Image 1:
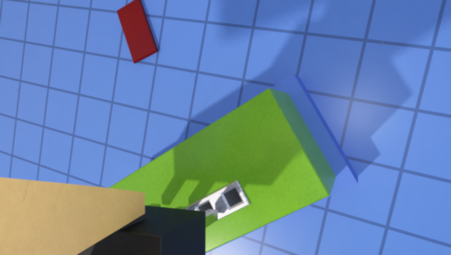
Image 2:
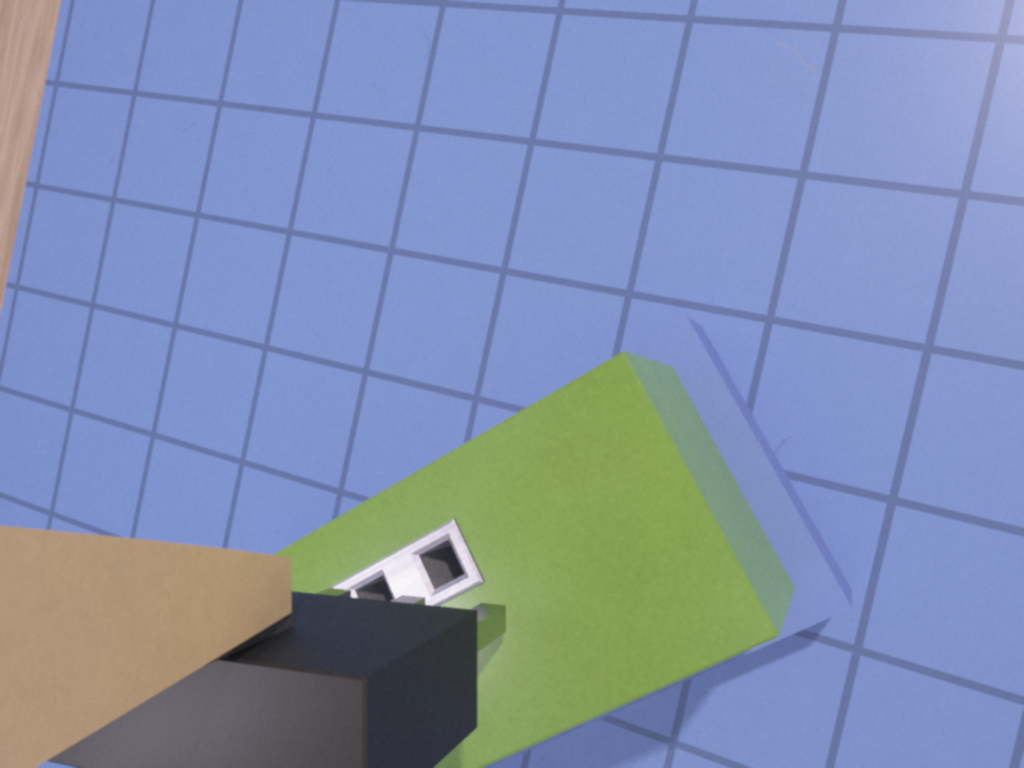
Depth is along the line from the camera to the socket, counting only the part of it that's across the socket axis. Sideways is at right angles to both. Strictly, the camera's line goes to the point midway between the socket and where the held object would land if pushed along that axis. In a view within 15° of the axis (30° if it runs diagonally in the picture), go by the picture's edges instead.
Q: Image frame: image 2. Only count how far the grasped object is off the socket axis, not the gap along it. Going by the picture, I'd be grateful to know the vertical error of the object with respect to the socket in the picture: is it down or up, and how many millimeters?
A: Down, 3 mm

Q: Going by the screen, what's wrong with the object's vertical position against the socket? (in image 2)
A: It's low

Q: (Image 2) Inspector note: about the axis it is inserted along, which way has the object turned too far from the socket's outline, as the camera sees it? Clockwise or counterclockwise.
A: clockwise

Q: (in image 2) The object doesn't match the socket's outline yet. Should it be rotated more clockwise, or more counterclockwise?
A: It should be rotated more counterclockwise.

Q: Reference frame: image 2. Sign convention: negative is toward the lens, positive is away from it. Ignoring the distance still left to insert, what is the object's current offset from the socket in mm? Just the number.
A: -7

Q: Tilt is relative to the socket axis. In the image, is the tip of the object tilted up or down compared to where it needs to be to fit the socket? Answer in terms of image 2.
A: up

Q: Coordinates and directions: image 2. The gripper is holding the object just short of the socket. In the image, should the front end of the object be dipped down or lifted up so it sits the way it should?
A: down
